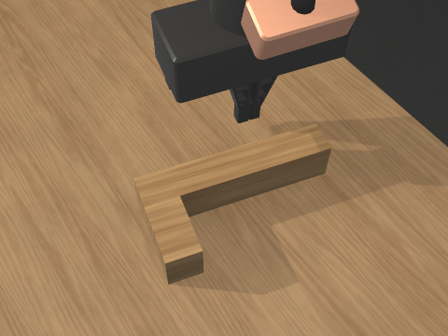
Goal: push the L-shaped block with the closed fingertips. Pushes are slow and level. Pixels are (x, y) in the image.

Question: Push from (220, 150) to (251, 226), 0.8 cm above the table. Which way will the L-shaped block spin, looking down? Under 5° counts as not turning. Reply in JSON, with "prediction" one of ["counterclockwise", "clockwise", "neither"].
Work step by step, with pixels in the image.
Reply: In the image, it goes mostly down.
The center of mass is at (219, 190). Projected to the push's height, it's at (219, 196).
The push's line passes right of the center of mass.
Pushing down, right of the center of mass, turns it clockwise.
Answer: {"prediction": "clockwise"}
